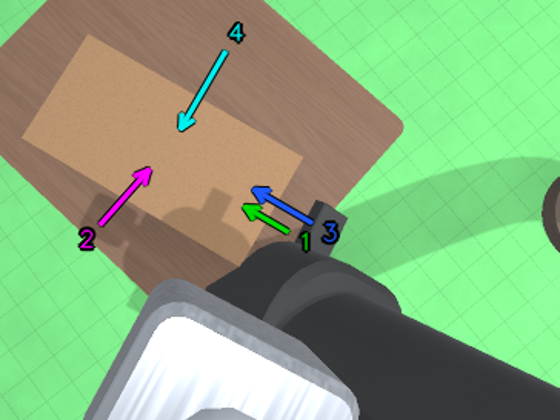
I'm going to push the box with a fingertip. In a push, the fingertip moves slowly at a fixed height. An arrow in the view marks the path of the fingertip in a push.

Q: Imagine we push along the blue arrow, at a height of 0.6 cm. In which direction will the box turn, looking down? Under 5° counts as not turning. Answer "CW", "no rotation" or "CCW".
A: no rotation
